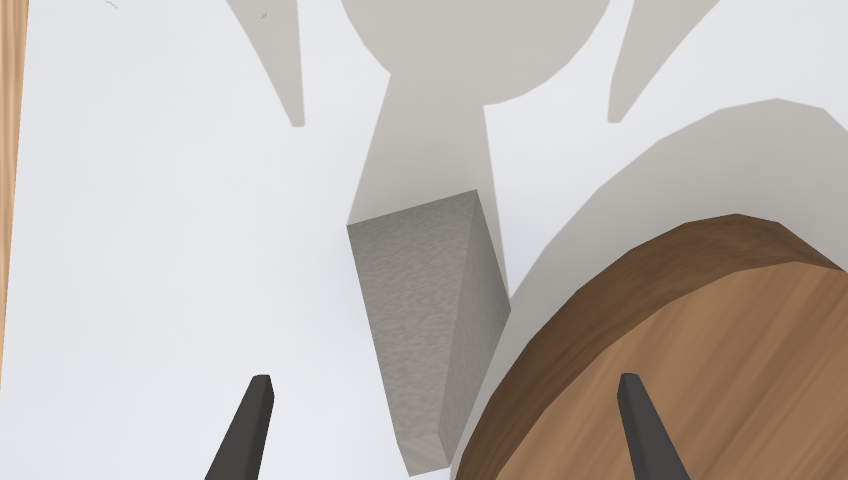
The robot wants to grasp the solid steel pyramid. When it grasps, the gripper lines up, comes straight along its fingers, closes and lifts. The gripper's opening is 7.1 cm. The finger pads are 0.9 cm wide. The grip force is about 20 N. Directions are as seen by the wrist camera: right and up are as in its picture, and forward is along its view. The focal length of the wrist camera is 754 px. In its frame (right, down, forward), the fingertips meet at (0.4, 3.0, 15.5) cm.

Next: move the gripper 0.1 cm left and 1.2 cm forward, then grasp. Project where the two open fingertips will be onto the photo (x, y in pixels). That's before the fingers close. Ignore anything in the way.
(278, 372) and (598, 371)

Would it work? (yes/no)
yes
